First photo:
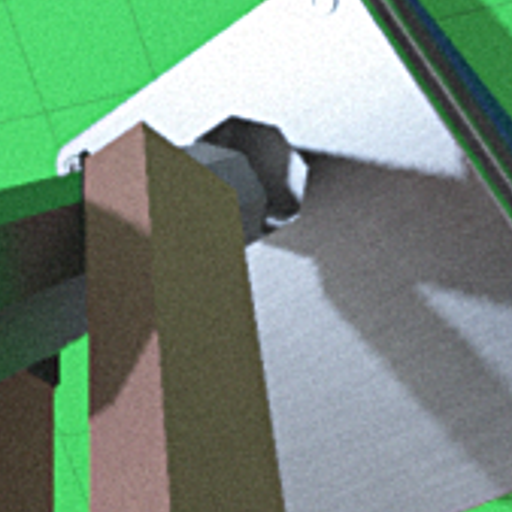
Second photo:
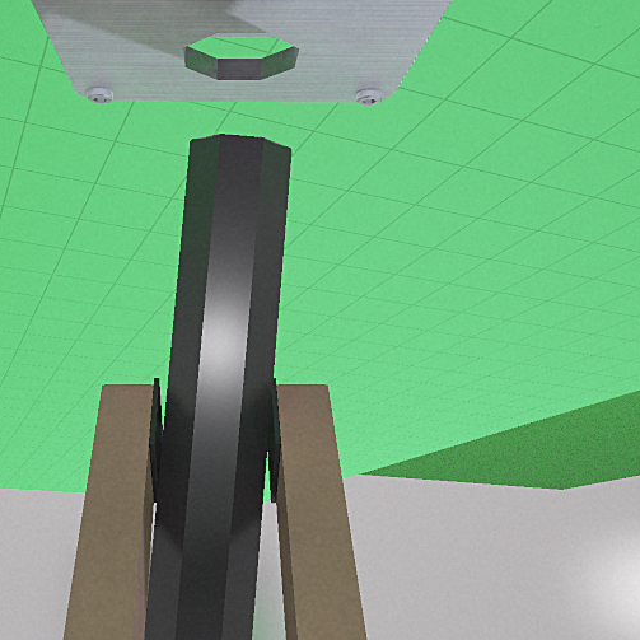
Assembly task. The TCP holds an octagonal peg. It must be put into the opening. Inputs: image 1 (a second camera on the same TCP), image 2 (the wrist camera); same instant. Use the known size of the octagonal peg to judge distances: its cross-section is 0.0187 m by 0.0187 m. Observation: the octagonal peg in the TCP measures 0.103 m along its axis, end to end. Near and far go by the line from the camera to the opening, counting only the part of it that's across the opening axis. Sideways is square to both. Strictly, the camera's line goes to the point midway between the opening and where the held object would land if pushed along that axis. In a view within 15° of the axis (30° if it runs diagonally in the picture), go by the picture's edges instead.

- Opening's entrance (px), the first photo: [244, 177]
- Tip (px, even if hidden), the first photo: [209, 202]
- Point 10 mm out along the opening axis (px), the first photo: [224, 188]
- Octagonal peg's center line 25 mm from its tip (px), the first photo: [152, 224]
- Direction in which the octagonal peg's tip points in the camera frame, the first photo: [0.44, 0.00, 0.90]
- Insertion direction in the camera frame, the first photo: [0.48, -0.08, 0.87]
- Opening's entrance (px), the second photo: [240, 58]
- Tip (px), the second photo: [240, 148]
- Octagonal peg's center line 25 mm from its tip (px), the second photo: [228, 281]
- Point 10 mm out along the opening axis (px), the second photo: [240, 108]
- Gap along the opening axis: 18.0 mm
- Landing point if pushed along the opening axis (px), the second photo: [240, 56]
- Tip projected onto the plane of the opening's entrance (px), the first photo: [247, 181]
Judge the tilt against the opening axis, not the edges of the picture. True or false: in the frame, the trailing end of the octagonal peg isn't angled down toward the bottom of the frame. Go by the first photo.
True
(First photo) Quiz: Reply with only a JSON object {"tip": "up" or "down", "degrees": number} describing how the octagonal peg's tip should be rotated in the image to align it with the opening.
{"tip": "up", "degrees": 3}
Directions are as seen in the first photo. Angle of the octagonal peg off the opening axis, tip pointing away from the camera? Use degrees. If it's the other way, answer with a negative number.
5
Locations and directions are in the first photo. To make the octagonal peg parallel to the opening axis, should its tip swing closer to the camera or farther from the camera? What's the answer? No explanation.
Closer
